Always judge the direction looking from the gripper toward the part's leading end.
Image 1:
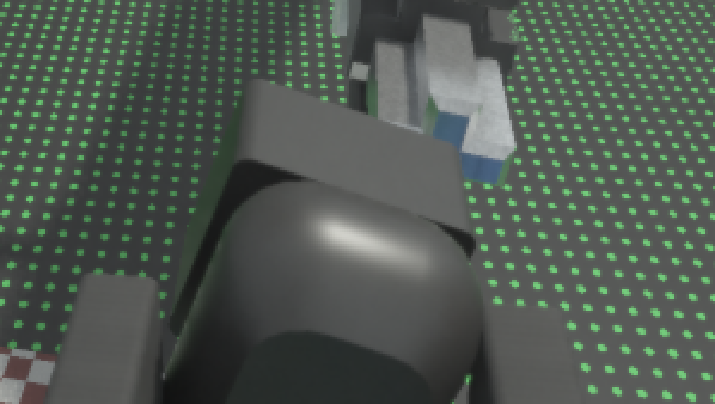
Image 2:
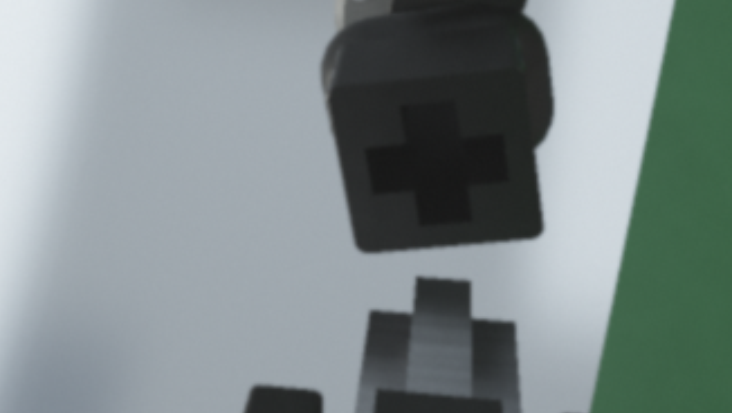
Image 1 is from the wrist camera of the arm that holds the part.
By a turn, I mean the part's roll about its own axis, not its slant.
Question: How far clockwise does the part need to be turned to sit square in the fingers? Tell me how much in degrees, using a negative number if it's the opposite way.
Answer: -18.9
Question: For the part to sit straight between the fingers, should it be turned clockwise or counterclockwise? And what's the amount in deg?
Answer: Counterclockwise, 18.9 degrees
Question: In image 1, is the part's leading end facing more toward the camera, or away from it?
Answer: Away
